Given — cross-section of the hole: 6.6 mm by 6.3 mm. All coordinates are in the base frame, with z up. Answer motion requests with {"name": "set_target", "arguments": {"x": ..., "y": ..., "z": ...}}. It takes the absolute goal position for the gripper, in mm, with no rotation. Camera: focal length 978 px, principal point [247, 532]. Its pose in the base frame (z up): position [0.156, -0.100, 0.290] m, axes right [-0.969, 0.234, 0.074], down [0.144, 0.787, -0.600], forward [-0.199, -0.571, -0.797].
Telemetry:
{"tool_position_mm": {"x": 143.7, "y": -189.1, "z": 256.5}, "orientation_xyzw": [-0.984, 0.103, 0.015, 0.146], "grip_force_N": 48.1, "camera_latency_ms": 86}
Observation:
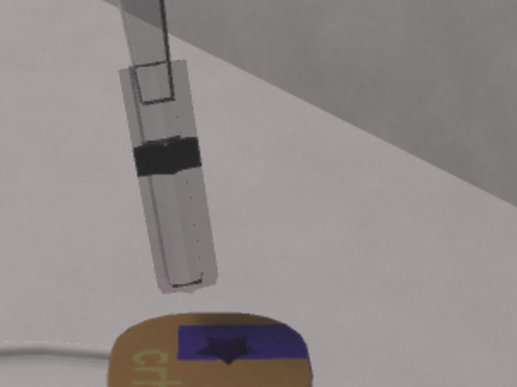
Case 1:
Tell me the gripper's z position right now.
256.5 mm
